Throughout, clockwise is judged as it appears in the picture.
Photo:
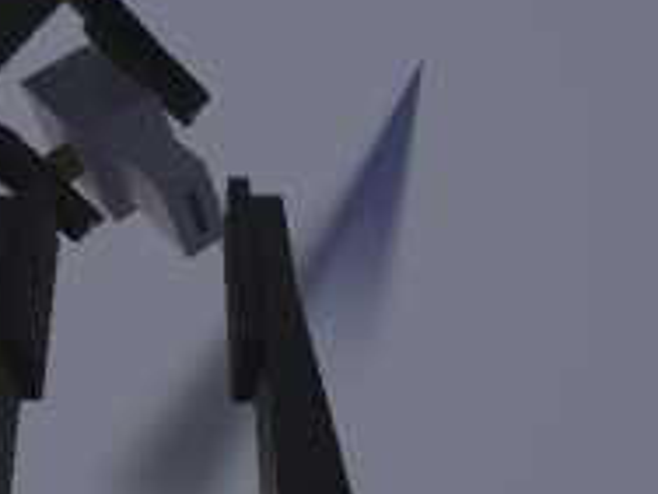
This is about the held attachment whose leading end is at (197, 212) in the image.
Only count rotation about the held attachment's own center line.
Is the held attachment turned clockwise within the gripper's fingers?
yes

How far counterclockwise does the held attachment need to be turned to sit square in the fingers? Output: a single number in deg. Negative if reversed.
+20
